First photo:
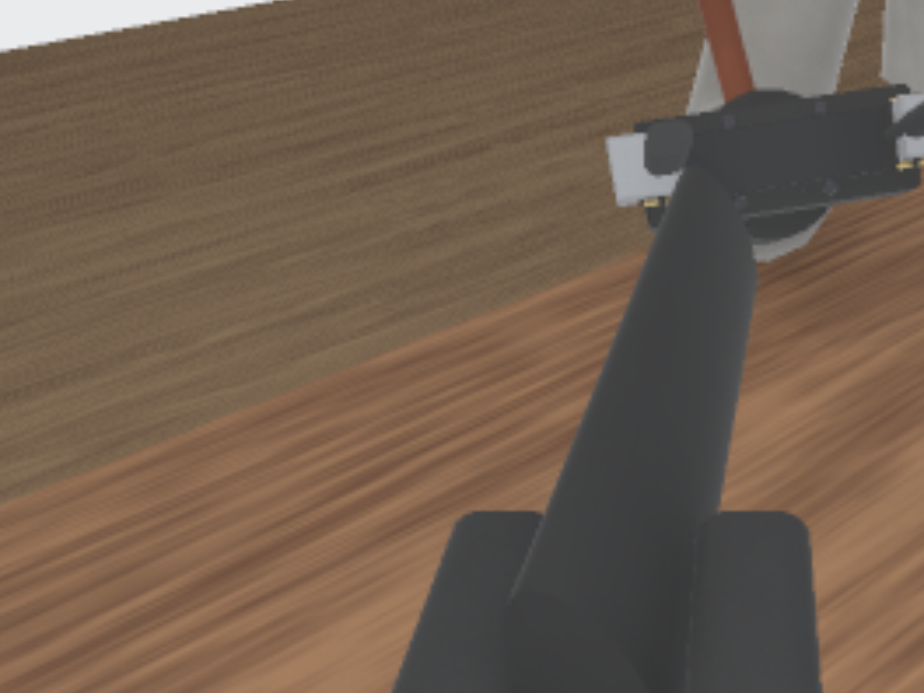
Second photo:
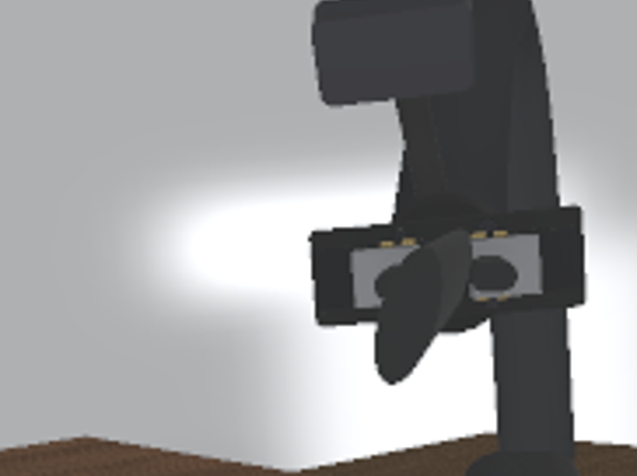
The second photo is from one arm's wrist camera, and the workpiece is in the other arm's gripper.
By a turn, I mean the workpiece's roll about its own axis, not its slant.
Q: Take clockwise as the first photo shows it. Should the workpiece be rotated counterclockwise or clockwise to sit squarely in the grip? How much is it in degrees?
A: 20° clockwise

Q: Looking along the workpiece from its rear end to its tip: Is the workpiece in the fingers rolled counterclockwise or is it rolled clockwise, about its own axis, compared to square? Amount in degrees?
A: 20° counterclockwise
